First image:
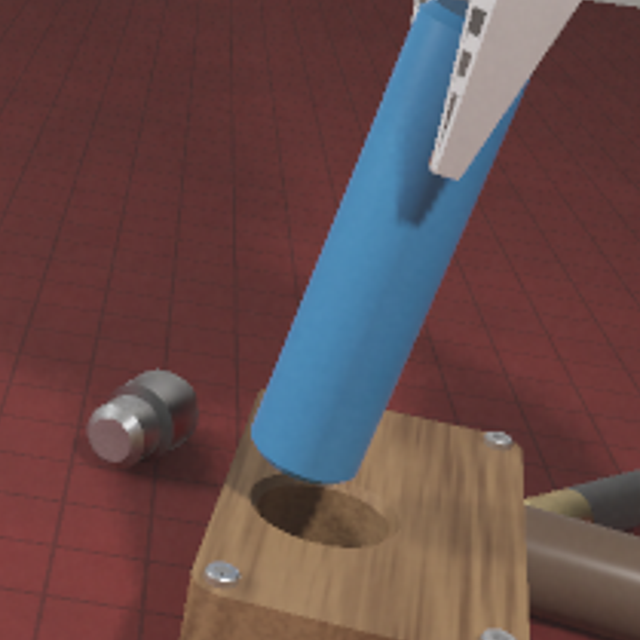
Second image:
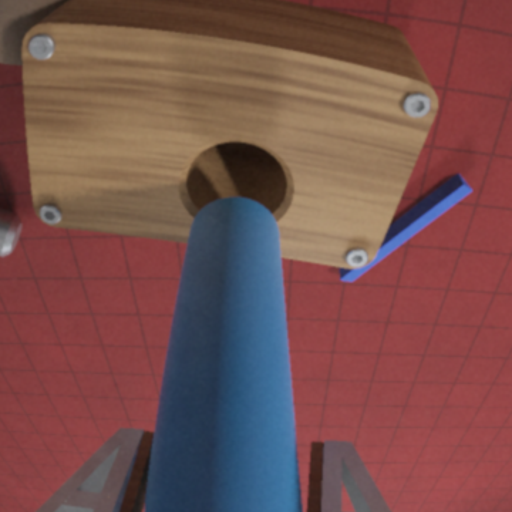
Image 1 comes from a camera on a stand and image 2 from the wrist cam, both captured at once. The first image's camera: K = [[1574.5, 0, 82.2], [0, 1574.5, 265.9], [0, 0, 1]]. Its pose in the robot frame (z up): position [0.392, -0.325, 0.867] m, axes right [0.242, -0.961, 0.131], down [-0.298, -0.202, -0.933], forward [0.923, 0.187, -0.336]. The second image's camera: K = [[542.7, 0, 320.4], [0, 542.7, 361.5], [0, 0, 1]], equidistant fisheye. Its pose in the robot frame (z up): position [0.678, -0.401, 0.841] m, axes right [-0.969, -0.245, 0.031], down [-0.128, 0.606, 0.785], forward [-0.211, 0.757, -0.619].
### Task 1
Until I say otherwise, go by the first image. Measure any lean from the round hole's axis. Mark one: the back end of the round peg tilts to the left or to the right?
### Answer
right
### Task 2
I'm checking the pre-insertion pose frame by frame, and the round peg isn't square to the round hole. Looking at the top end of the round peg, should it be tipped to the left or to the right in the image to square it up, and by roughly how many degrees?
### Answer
To the left, about 10°
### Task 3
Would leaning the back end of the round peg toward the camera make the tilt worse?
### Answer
Yes
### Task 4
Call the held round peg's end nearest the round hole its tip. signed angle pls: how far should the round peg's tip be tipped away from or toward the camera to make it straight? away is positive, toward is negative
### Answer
-2°
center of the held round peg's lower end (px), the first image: [301, 457]
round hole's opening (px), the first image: [324, 508]
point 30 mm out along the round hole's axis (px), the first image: [352, 370]
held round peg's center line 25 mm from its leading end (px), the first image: [346, 348]
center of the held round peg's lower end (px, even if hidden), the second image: [234, 233]
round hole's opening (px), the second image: [235, 189]
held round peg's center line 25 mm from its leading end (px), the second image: [231, 290]
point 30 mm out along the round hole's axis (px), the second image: [224, 266]
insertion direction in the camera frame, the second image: [-0.03, -0.78, 0.62]
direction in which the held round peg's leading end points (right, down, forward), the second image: [-0.10, -0.67, 0.74]
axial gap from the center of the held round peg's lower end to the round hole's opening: 10.3 mm
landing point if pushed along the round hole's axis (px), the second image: [237, 209]
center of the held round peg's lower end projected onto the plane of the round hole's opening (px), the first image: [291, 504]
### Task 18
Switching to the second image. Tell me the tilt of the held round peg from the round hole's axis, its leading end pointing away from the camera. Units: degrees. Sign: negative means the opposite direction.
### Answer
10
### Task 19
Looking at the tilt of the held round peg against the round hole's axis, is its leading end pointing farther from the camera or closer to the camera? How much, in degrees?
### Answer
10° farther
